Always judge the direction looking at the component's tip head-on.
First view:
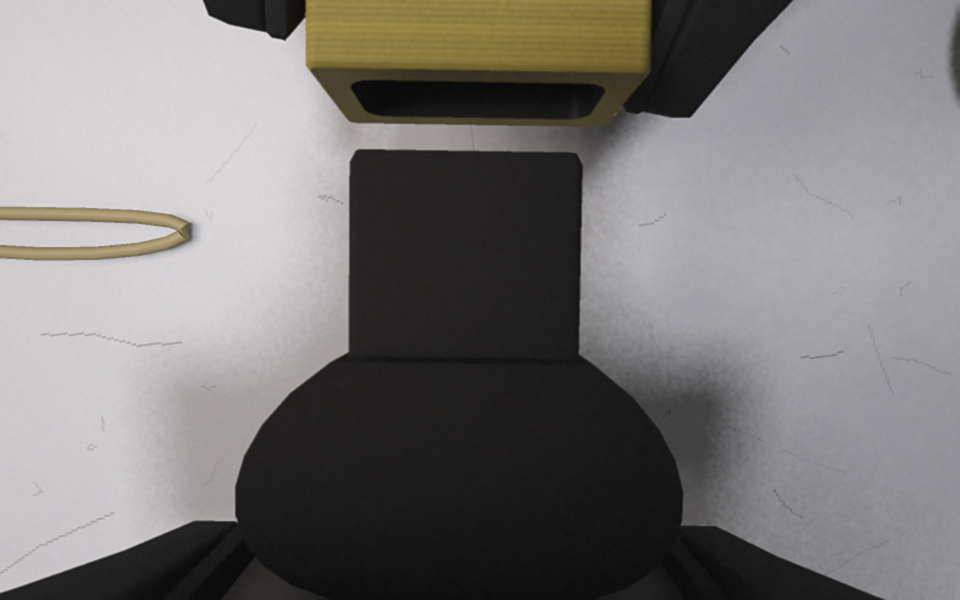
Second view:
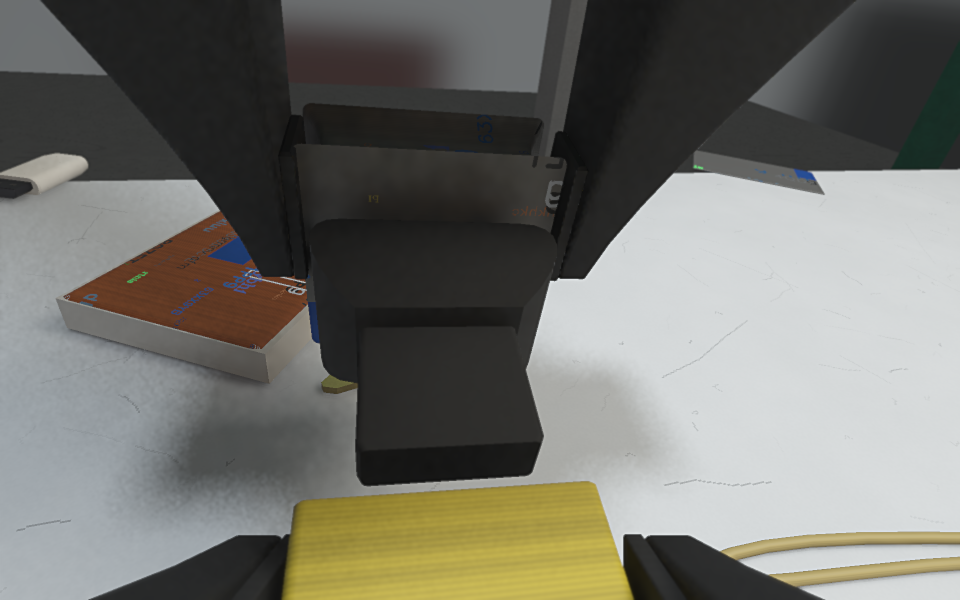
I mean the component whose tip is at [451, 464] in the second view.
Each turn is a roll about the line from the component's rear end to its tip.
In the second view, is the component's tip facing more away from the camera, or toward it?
Toward
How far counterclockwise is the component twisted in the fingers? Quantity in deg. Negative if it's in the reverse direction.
0
